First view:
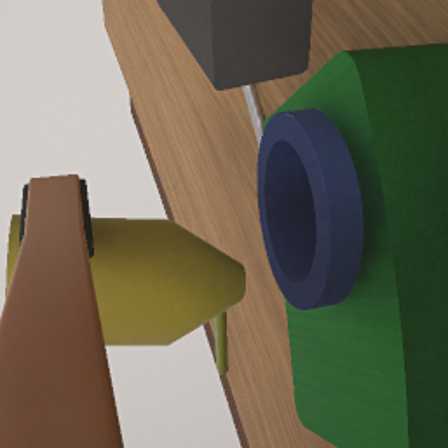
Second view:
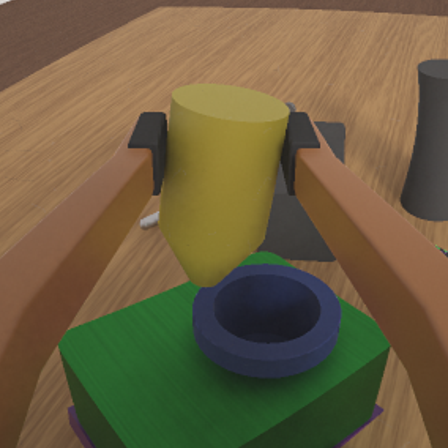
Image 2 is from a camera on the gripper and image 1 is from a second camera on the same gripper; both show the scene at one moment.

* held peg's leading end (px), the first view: [240, 282]
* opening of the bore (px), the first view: [287, 211]
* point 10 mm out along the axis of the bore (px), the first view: [245, 218]
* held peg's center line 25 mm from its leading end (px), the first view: [135, 282]
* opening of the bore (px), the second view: [267, 306]
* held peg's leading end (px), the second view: [204, 278]
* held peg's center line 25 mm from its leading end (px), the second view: [215, 202]
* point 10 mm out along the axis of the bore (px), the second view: [268, 280]
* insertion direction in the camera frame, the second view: [0.00, 0.92, 0.38]
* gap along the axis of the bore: 9.9 mm
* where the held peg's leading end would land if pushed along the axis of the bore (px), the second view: [204, 304]
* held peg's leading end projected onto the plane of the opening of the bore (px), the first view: [279, 275]
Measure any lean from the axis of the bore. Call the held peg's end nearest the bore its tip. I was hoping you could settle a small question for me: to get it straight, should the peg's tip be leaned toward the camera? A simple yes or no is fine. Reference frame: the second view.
No
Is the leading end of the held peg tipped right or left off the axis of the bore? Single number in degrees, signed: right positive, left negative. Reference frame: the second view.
-8
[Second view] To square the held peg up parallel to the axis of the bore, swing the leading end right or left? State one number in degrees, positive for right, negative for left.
8
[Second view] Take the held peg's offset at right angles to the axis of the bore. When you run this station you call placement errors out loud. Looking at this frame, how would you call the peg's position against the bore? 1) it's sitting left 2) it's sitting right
1
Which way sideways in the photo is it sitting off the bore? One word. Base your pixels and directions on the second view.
left
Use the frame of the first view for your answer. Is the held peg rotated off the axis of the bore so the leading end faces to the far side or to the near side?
far side
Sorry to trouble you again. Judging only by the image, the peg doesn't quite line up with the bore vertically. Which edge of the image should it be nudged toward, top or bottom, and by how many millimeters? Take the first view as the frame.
Top, 14.2 mm
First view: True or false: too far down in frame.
True
